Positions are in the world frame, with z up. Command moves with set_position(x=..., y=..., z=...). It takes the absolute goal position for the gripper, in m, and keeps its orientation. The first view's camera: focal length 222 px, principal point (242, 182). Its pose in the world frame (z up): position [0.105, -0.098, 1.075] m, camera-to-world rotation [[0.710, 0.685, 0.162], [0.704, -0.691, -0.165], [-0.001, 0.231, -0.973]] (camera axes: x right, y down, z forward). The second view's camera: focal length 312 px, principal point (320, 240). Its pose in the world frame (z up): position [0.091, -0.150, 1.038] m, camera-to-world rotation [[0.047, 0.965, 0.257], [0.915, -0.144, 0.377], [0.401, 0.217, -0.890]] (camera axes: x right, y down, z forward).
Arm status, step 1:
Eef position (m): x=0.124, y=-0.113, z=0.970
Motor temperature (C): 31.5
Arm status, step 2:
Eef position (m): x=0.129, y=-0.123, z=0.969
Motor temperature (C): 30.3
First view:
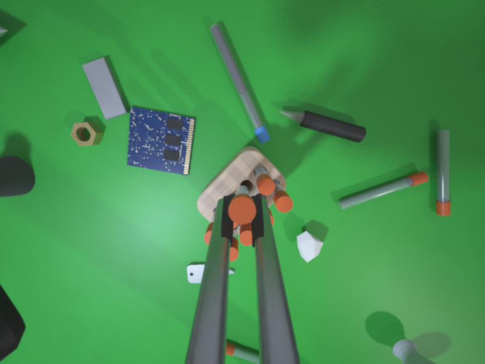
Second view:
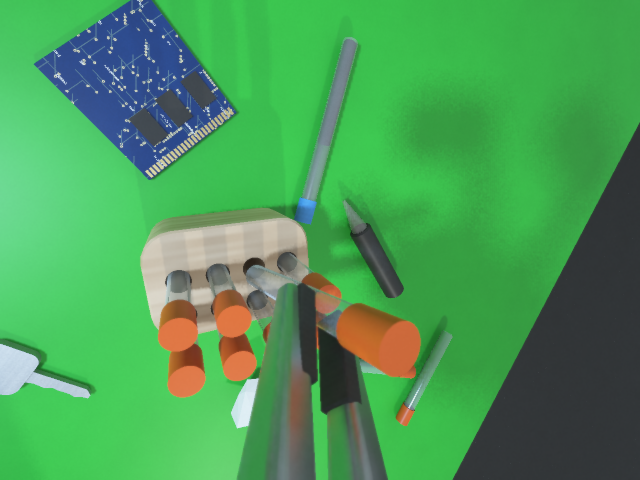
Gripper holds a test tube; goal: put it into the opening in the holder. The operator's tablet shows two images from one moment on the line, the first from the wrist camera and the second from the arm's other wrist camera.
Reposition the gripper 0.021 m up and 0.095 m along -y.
set_position(x=0.129, y=-0.218, z=0.990)
